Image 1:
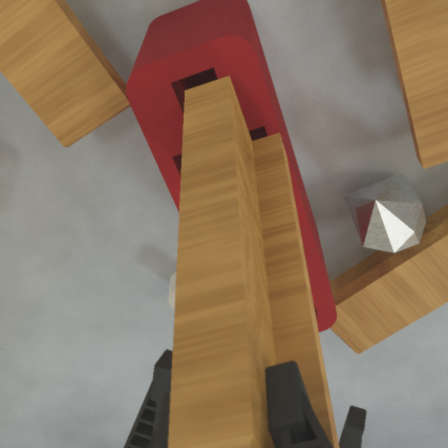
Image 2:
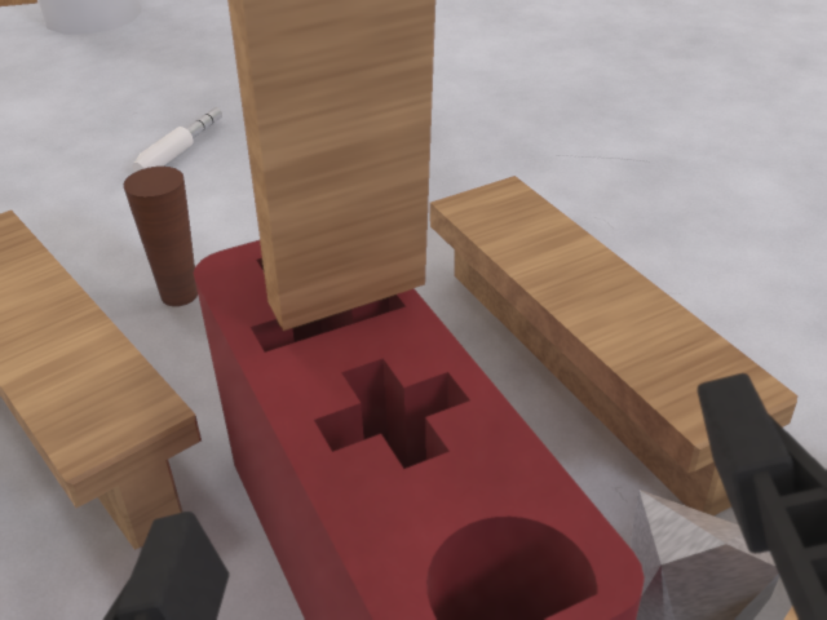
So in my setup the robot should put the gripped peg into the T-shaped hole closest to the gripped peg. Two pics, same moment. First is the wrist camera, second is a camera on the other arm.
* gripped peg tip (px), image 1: (224,127)
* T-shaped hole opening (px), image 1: (210,122)
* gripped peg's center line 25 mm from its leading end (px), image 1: (225,164)
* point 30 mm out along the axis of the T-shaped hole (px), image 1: (208,155)
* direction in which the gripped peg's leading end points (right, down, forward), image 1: [-0.01, -0.70, 0.72]
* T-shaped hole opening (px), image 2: (309,288)
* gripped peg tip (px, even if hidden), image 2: (327,262)
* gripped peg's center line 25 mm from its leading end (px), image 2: (322,188)
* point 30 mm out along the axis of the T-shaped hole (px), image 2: (298,192)
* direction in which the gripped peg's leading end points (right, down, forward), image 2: [-0.02, 0.70, 0.72]
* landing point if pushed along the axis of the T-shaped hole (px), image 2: (329,284)
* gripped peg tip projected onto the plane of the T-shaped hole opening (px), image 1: (224,120)

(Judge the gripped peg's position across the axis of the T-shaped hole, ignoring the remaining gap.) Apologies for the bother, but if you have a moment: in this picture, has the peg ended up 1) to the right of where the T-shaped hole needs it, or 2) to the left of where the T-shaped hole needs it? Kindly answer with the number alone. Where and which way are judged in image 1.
1

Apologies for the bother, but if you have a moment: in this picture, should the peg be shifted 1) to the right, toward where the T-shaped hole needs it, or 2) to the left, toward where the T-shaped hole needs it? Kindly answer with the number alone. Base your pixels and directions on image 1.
2

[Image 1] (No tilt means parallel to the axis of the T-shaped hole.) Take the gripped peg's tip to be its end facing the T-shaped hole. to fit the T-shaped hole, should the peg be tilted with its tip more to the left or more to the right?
right

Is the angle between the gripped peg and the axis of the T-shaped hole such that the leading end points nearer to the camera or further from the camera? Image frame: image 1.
nearer

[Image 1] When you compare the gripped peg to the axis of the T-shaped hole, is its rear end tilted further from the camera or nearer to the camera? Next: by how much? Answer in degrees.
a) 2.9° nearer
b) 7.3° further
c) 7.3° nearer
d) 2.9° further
b

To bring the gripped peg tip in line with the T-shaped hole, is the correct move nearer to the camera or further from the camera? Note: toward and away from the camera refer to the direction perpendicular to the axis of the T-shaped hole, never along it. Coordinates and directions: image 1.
further
